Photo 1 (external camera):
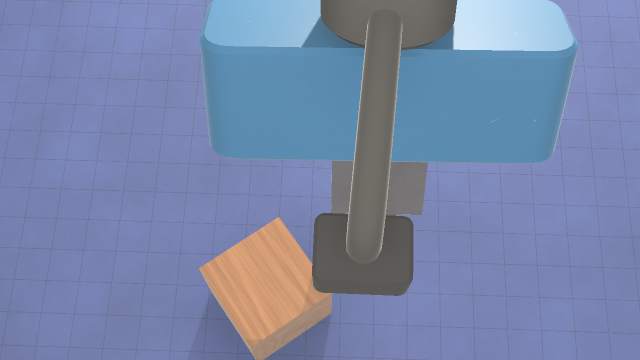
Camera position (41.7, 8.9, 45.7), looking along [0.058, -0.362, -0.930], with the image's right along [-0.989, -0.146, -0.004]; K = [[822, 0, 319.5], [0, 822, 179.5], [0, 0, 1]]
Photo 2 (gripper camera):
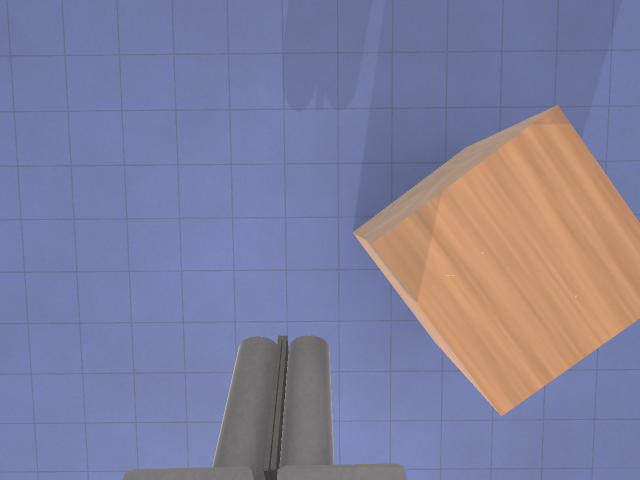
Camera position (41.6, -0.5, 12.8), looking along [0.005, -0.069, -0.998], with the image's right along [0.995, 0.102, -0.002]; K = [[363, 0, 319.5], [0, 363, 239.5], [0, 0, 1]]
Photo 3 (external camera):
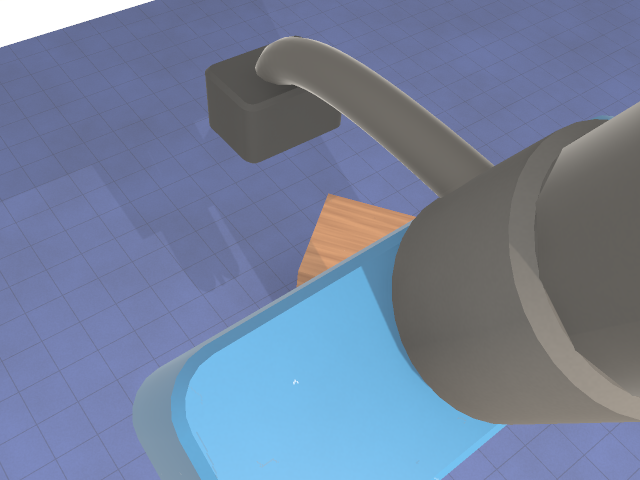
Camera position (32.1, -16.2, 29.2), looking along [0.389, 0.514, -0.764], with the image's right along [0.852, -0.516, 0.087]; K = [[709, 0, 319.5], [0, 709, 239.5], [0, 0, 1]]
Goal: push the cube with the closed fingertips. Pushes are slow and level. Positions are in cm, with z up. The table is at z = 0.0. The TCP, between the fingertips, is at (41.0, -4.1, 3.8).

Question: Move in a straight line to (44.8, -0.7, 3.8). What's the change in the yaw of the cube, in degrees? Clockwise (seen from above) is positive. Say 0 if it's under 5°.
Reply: 24
